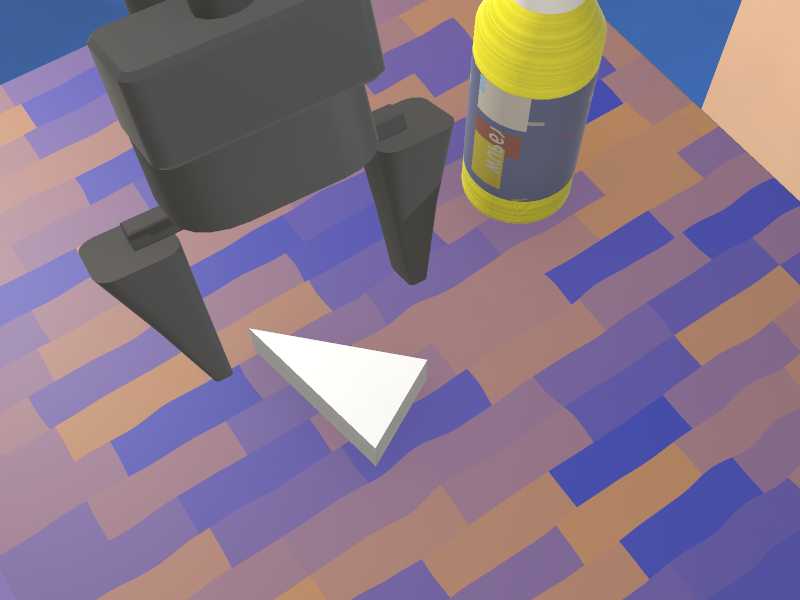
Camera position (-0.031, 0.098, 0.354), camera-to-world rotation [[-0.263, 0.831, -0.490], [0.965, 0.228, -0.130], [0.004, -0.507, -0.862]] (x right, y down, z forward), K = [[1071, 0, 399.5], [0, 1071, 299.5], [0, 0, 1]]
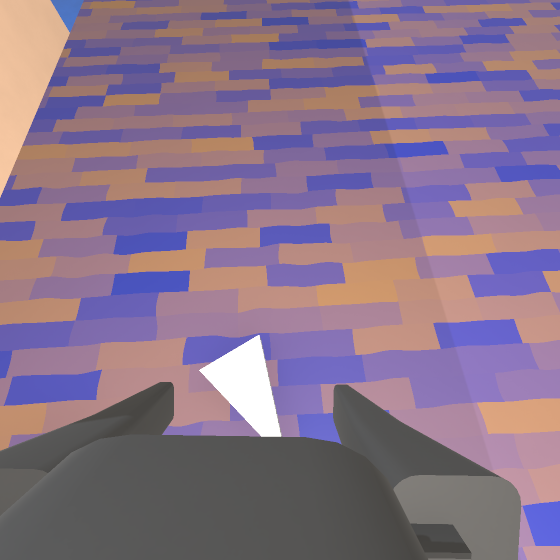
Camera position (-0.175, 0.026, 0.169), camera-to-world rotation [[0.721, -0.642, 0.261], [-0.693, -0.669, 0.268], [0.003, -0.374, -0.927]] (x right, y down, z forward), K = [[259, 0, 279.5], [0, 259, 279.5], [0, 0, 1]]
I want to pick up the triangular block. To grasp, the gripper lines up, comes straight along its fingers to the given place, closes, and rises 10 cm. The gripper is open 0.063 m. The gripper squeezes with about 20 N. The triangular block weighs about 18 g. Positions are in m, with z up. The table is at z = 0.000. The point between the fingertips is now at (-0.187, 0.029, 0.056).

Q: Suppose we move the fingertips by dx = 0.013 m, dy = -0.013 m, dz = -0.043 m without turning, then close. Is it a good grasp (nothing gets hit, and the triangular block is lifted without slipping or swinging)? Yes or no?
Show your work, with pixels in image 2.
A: Open fingertips: (237, 397) and (352, 399)
Their height above the table: 0.013 m
Way in: a finger hits the triangular block at (235, 408).
Answer: No

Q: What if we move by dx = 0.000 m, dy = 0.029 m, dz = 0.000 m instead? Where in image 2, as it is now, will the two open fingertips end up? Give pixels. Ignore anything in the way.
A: (135, 345) and (283, 348)

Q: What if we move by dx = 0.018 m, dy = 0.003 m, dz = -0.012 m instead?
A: (213, 363) and (350, 365)

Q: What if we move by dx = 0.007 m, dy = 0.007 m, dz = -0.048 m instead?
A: (207, 378) and (316, 379)

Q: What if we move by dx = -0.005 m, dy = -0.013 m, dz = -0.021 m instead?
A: (199, 428) and (338, 430)

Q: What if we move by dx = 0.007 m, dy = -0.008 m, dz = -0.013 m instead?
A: (208, 400) and (352, 403)

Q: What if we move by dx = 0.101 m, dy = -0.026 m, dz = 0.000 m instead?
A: (383, 280) and (517, 282)

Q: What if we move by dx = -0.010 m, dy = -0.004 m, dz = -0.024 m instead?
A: (179, 420) and (314, 422)

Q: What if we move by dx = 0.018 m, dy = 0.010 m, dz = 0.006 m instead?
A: (191, 346) and (347, 348)
